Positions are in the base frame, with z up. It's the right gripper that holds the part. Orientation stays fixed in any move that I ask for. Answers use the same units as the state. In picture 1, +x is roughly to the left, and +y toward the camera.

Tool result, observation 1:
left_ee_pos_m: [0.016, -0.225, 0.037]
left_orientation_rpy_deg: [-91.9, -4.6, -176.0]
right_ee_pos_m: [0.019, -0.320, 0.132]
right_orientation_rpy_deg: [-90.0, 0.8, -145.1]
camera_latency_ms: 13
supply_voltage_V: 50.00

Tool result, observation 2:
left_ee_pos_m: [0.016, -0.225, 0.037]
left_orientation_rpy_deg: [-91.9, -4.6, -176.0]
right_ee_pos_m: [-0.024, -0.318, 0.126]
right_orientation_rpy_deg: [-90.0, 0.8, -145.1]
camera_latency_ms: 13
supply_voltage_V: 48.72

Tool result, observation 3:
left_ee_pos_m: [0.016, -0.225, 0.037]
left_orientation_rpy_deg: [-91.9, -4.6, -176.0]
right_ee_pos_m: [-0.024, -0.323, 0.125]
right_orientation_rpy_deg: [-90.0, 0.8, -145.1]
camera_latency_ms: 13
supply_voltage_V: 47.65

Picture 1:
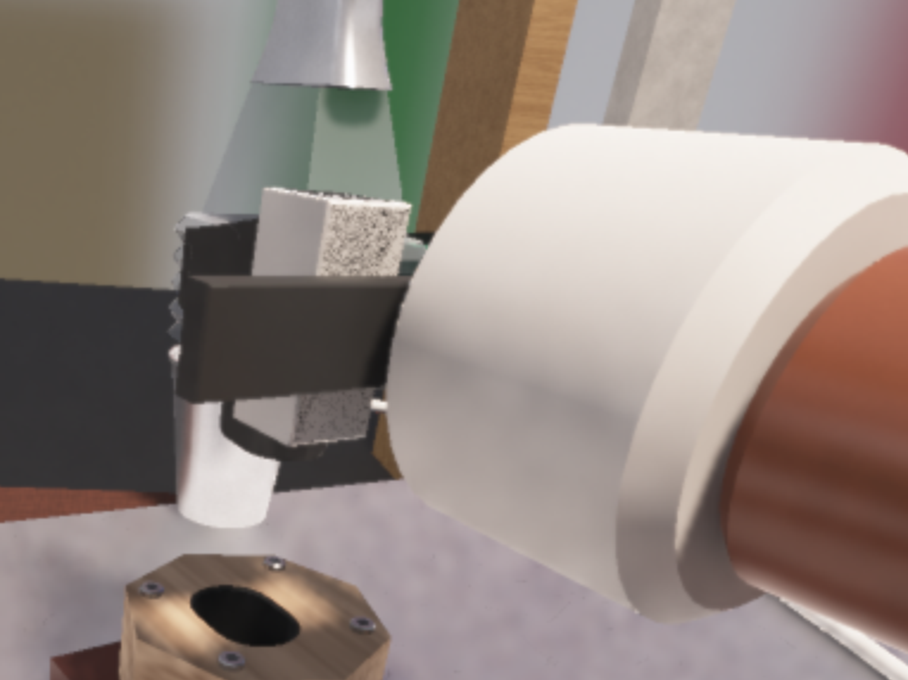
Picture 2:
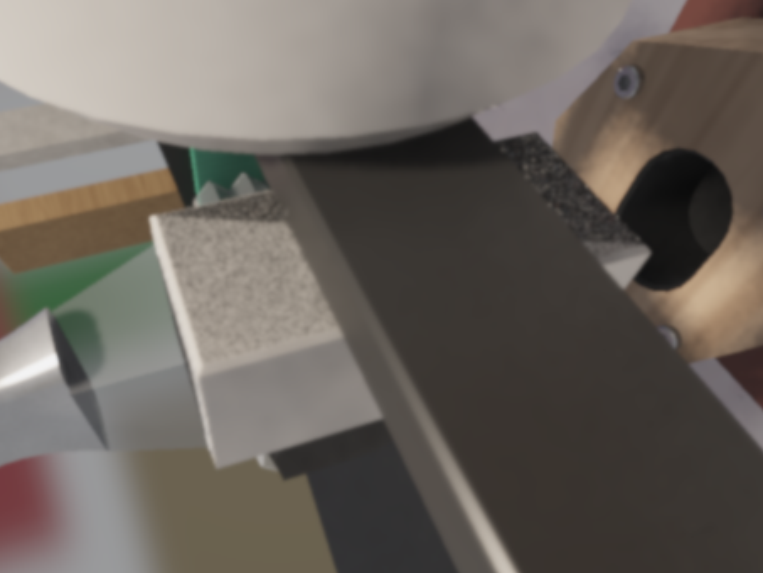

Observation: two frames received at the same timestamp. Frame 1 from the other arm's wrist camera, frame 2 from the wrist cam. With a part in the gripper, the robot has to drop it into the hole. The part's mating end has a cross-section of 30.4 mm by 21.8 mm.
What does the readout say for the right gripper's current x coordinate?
-0.024 m

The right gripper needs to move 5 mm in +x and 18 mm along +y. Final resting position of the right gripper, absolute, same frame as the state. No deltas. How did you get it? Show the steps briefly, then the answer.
Now at [-0.024, -0.323, 0.125]
Move by [0.005, 0.018, 0.000]
x: -0.024 + 0.005 = -0.019
y: -0.323 + 0.018 = -0.305
z: 0.125 + 0.000 = 0.125
Answer: [-0.019, -0.305, 0.125]

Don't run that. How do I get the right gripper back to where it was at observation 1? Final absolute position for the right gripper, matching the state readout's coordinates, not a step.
[0.019, -0.320, 0.132]
